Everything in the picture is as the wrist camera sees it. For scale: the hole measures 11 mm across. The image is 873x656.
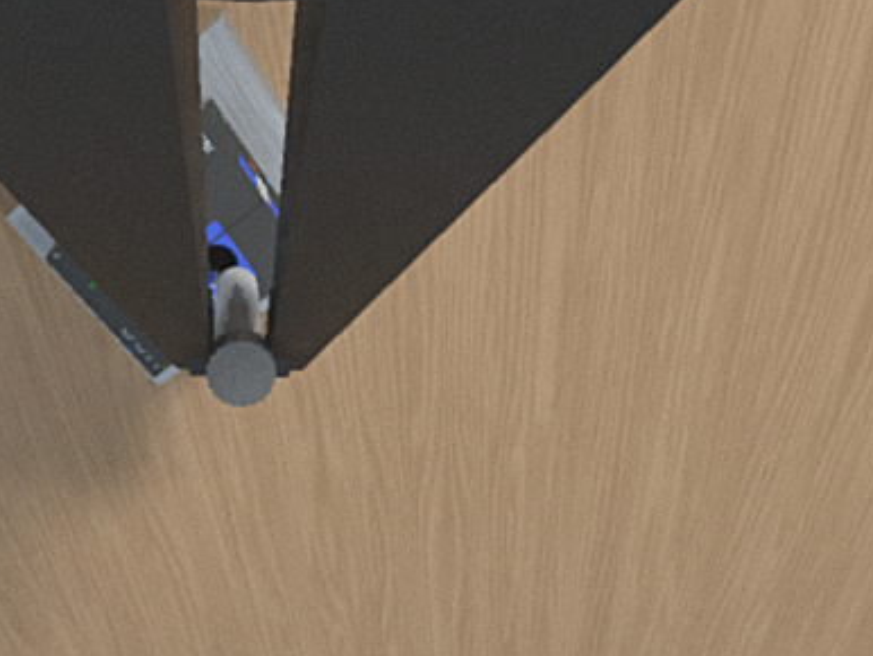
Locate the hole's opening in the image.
(217, 265)
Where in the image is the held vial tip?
(236, 287)
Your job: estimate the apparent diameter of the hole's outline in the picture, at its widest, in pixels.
41
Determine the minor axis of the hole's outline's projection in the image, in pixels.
40
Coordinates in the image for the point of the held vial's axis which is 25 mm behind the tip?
(238, 317)
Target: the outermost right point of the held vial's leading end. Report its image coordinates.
(255, 288)
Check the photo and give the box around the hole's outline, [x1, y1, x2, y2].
[197, 245, 237, 285]
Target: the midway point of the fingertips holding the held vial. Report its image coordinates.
(239, 355)
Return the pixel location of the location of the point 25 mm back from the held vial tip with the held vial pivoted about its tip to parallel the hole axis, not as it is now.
(235, 327)
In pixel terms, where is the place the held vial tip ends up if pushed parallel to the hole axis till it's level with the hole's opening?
(237, 265)
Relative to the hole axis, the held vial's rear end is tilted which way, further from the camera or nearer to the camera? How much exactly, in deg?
6° nearer
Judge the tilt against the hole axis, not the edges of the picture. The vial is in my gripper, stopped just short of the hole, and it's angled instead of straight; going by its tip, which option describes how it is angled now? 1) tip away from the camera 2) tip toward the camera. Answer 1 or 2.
1
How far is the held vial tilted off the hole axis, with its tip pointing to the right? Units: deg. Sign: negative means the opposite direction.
-1
